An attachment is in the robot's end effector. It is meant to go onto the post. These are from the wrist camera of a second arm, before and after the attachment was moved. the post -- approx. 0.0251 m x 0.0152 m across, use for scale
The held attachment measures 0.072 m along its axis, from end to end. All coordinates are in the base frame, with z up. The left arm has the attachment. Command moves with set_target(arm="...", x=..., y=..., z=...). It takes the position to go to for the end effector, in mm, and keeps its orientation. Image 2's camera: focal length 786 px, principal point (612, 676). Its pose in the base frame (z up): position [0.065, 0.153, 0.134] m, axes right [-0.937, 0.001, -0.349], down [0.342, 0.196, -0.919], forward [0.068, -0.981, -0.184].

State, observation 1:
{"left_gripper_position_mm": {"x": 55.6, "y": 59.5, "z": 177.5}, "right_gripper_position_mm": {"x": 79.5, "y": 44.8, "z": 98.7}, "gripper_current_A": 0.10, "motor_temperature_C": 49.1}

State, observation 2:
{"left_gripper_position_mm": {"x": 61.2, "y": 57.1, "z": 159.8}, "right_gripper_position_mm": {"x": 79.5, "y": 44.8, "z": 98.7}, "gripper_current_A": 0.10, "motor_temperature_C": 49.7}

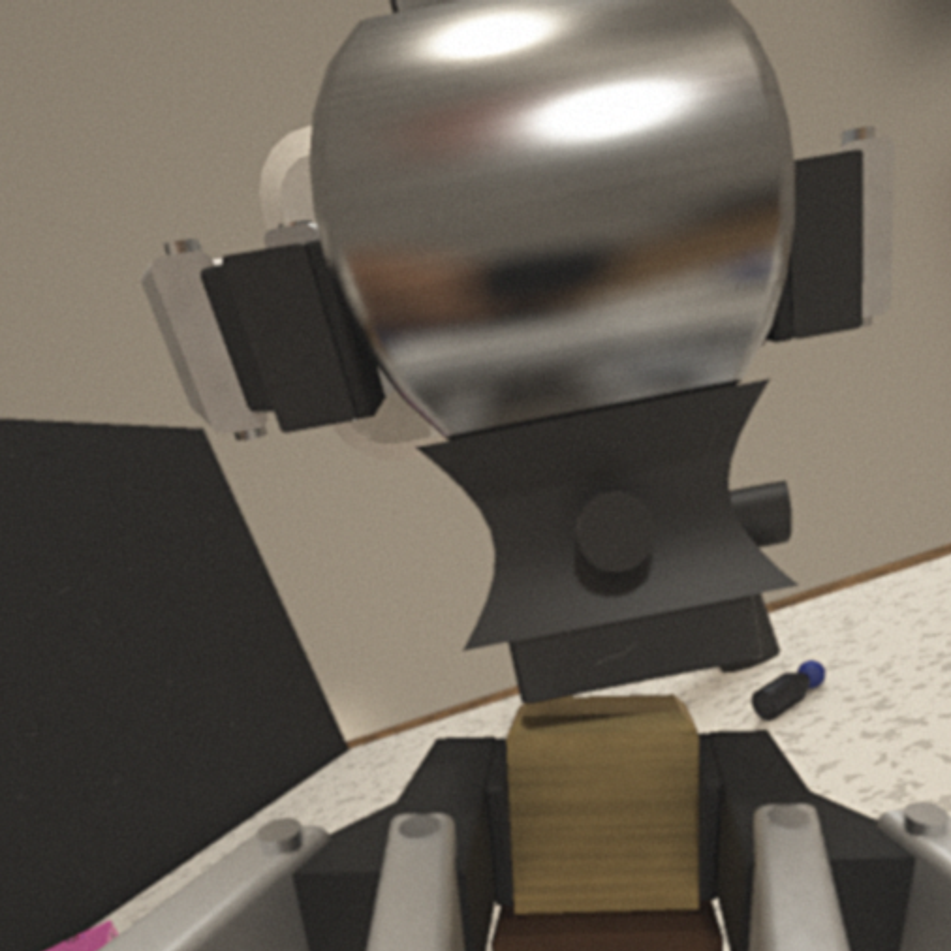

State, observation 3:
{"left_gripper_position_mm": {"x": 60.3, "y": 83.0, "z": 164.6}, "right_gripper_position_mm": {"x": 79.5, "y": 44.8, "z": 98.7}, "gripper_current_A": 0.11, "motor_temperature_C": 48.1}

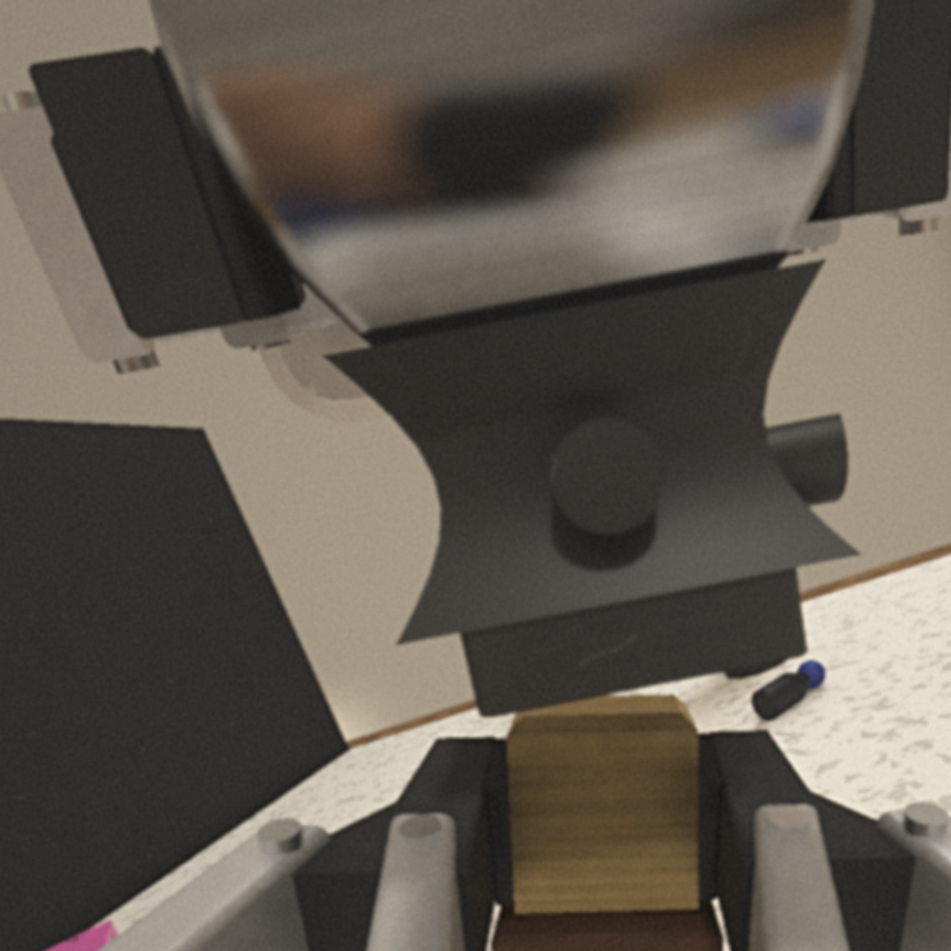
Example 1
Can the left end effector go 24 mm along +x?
set_target(arm="left", x=84.3, y=83.0, z=164.6)

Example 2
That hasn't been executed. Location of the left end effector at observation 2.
{"x": 61.2, "y": 57.1, "z": 159.8}
